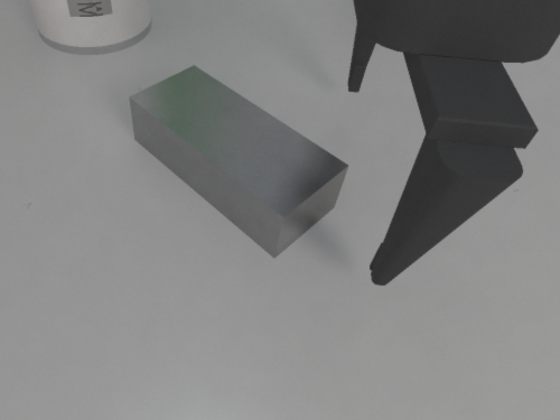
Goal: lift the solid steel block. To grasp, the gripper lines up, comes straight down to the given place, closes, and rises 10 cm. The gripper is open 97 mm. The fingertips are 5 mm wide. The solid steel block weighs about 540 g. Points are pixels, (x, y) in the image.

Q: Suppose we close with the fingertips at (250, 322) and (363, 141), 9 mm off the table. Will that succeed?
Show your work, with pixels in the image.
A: Way in: clear.
The fingers overlap it by 15 mm from their tips.
They meet a corner or a slope.
That's too steep for friction to hold.
Answer: No
